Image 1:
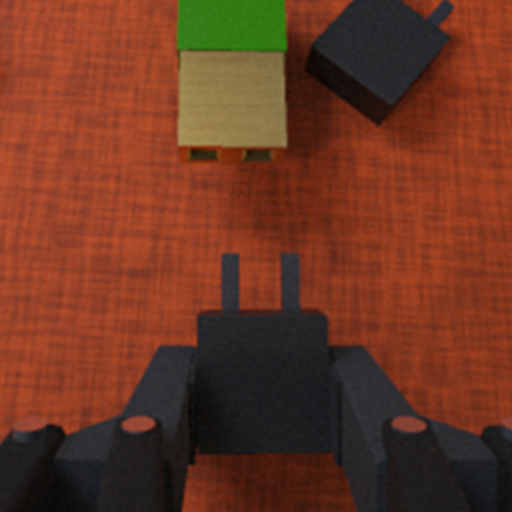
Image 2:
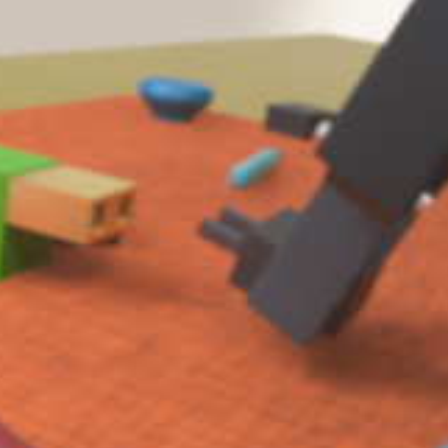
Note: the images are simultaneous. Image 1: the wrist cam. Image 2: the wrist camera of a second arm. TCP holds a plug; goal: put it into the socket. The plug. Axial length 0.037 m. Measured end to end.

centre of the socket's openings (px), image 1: (231, 155)
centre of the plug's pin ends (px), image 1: (259, 252)
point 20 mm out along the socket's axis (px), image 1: (232, 245)
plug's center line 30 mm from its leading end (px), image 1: (262, 405)
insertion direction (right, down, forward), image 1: [0.00, -0.95, 0.30]
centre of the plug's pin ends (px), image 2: (211, 219)
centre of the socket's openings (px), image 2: (113, 213)
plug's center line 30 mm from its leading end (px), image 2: (331, 279)
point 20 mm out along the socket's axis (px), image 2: (190, 234)
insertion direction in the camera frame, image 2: [-0.85, -0.24, 0.47]
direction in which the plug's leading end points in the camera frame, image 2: [-0.81, -0.43, 0.39]
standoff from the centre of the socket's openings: 22.3 mm
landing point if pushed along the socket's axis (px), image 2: (126, 197)
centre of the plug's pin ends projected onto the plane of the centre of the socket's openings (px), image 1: (257, 150)
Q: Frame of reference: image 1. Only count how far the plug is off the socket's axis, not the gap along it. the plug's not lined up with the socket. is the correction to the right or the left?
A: to the left
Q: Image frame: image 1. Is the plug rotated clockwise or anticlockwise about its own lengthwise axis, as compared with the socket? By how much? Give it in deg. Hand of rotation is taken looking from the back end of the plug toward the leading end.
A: anticlockwise, 2.9 degrees
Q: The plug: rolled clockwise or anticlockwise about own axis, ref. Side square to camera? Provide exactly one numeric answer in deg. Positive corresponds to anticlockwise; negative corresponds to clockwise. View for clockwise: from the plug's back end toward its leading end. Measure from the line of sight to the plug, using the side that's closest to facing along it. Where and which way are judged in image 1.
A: -2.2
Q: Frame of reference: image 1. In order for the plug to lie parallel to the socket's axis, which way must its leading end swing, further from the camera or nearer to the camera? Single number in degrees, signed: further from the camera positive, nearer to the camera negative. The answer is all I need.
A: 12.3
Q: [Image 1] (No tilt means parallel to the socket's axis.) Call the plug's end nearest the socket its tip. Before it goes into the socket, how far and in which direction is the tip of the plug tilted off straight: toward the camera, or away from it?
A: 12.3° toward the camera
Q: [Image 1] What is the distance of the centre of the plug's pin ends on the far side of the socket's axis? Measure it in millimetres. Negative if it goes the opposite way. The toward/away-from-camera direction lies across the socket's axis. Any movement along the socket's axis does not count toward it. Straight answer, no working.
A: -2.7
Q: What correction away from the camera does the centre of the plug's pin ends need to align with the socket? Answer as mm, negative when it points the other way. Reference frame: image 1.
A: 2.7
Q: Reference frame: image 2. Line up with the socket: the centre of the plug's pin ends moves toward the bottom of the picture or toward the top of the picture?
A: down
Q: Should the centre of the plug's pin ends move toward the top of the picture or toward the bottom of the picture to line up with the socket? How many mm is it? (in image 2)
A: down, 4.5 mm
